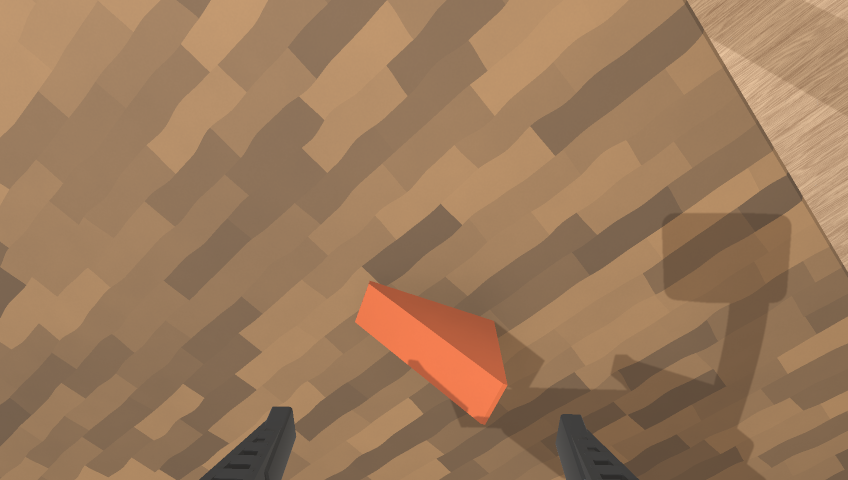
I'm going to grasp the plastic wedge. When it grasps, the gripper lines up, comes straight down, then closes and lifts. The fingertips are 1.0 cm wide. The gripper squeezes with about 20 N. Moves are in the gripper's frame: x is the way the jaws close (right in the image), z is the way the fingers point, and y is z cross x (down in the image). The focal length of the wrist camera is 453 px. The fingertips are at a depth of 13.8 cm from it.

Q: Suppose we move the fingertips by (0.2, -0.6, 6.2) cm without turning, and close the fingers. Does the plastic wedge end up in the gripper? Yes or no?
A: No

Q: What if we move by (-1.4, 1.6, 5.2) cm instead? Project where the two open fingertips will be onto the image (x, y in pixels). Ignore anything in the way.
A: (300, 353) and (488, 358)

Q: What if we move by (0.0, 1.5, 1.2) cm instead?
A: (309, 427) and (542, 433)

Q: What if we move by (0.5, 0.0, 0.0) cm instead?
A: (311, 421) and (574, 429)

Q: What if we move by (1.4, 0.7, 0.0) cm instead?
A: (340, 439) and (598, 446)

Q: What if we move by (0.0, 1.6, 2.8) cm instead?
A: (319, 396) and (533, 402)

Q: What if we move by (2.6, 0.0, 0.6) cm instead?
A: (381, 409) and (635, 416)

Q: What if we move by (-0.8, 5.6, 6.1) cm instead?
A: (326, 410) and (493, 414)
